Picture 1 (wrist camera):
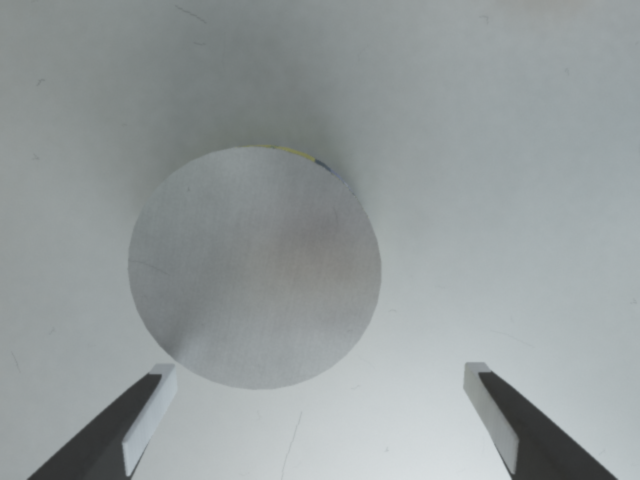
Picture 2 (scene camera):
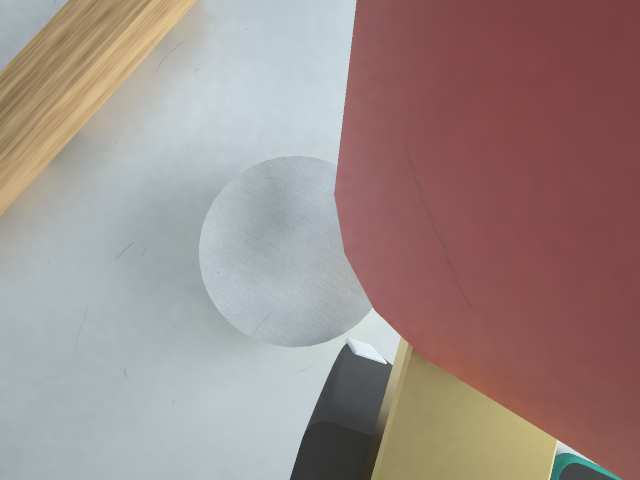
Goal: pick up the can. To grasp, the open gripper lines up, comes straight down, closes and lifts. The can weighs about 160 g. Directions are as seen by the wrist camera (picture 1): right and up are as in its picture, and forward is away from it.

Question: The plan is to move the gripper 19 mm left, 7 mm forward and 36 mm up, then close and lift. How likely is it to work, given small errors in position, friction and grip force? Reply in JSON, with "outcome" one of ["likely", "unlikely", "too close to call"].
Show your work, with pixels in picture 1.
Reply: Open fingertips: (131, 274) and (406, 272)
Their height above the table: 18 mm
Way in: clear.
The fingers overlap it by 17 mm from their tips.
Width at the pads: 84 mm
Once gripped, the pads press on it head-on.
Weight: about 160 g
Center of mass: (261, 261), 4 mm horizontally from the middle of where it's gripped
The pads can hold that.
Answer: {"outcome": "likely"}
